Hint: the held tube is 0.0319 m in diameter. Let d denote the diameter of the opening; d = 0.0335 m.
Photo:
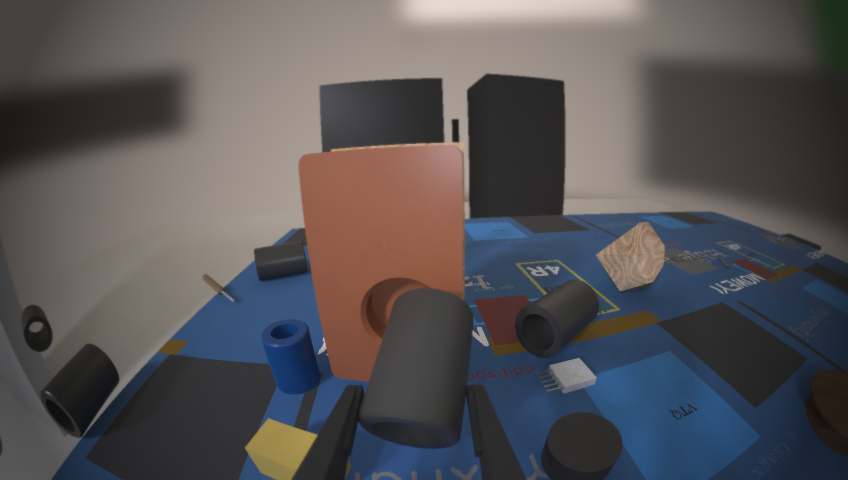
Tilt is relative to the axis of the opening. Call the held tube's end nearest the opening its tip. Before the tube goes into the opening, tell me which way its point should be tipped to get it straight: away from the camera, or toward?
Away
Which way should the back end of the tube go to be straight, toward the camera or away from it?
Toward the camera, by 21°.
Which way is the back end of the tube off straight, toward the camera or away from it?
Away from the camera, by 21°.
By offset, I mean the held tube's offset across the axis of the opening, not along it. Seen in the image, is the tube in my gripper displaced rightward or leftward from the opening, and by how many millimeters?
Rightward, 11.4 mm
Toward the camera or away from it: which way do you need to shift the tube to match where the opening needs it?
Away
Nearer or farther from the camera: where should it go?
farther
